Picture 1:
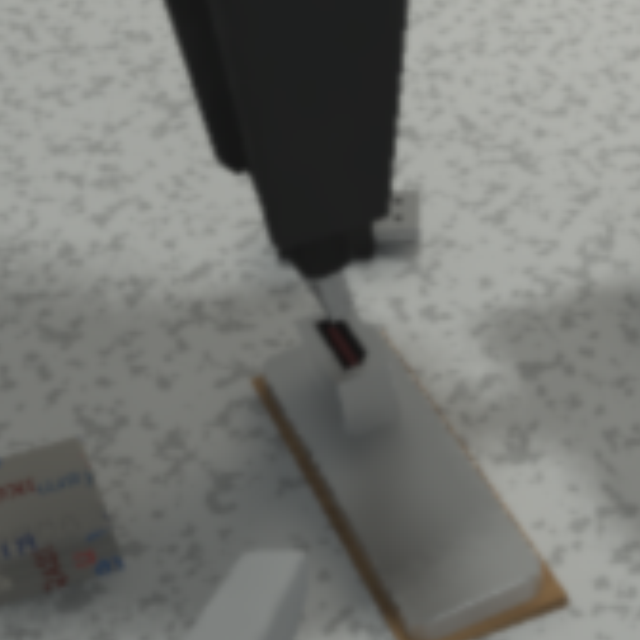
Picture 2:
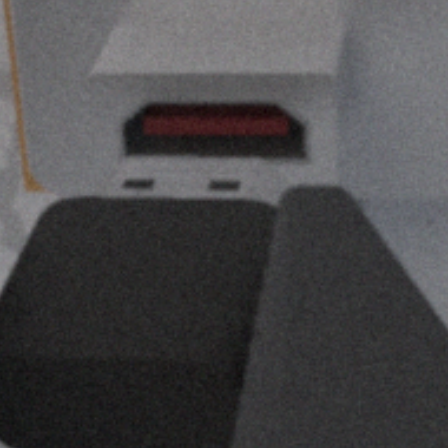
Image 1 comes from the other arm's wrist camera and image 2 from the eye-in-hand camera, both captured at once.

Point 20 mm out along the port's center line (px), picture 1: (316, 237)
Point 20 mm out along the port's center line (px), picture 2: (172, 250)
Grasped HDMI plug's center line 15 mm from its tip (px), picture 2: (153, 295)
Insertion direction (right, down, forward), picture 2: [0.10, -0.44, 0.89]
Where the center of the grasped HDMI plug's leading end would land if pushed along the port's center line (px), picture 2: (213, 131)
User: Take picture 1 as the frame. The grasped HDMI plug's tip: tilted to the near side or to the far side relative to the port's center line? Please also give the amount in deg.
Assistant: 2 degrees to the near side
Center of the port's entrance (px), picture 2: (213, 130)
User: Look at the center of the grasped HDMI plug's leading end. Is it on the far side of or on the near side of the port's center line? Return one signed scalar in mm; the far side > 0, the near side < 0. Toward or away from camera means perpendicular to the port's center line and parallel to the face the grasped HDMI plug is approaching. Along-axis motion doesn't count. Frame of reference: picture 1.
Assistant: 0.0
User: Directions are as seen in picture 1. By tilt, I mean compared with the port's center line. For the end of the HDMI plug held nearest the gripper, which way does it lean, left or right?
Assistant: left
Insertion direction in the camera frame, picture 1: [0.11, 0.69, 0.71]
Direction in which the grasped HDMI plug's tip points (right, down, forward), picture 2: [0.14, -0.51, 0.85]
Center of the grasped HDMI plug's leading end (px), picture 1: (330, 295)
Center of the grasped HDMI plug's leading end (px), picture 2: (195, 182)
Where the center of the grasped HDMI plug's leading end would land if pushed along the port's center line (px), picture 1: (341, 341)
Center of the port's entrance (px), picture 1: (342, 341)
